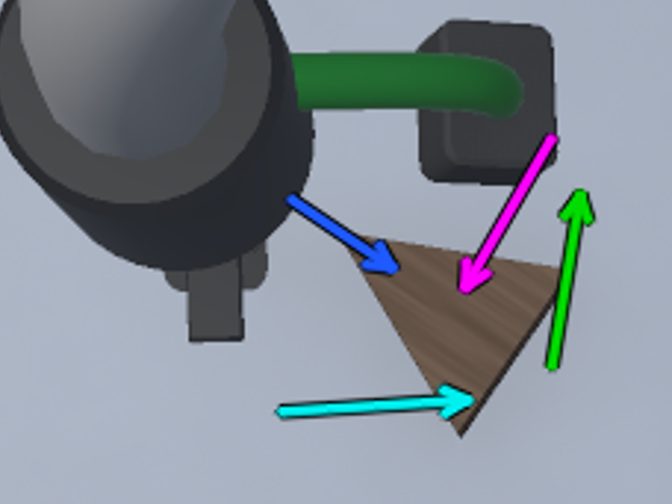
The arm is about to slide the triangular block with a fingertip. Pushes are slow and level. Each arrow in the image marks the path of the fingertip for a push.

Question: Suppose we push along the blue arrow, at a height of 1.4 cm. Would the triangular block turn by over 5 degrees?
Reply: No
